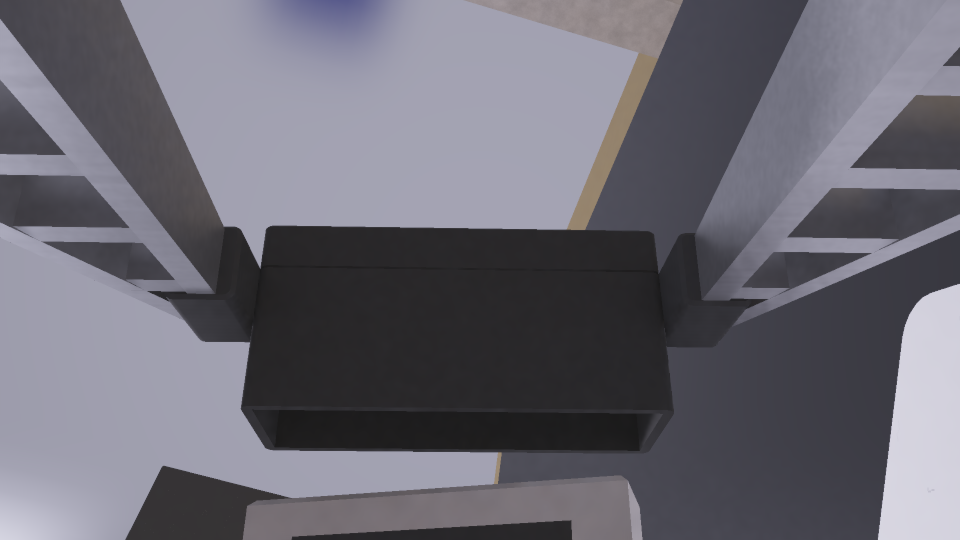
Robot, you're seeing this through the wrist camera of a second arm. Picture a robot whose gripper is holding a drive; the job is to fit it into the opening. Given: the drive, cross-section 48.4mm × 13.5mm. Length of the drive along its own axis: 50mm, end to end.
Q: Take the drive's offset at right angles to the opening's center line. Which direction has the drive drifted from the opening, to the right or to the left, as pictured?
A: It has drifted to the left.
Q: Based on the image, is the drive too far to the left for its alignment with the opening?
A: Yes
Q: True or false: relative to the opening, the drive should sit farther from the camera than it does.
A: False
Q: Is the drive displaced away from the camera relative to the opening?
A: Yes
